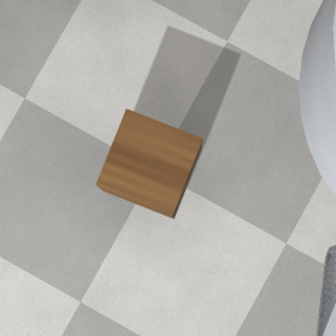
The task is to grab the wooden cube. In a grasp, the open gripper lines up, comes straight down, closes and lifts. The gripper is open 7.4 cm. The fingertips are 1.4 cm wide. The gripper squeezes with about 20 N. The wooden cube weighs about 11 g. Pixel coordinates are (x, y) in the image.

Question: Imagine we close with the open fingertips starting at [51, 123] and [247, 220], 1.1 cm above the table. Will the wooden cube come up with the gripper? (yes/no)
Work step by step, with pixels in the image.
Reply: Way in: clear.
The fingers overlap it by 1.6 cm from their tips.
Width at the pads: 2.7 cm
Once gripped, the pads press on it head-on.
Weight: about 11 g
Center of mass: [151, 166], 0.2 cm horizontally from the middle of where it's gripped
The pads can hold that.
Answer: yes
